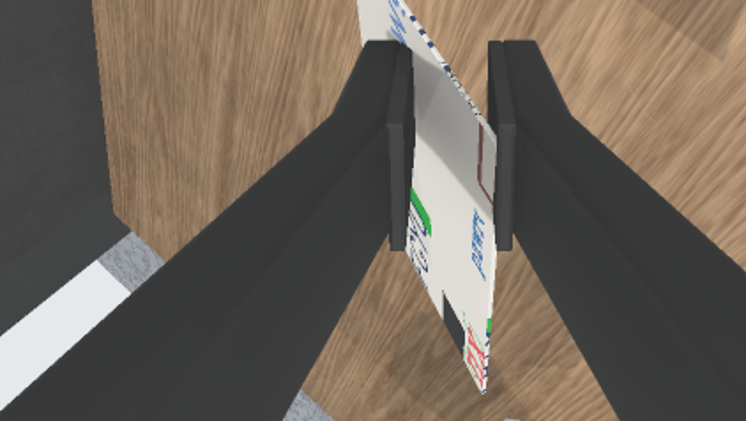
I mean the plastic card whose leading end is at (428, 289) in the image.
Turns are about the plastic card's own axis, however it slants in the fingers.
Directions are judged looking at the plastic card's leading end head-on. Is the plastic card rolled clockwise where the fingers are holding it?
Yes

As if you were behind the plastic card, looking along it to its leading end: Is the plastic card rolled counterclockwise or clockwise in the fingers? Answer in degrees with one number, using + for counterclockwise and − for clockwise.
26.8
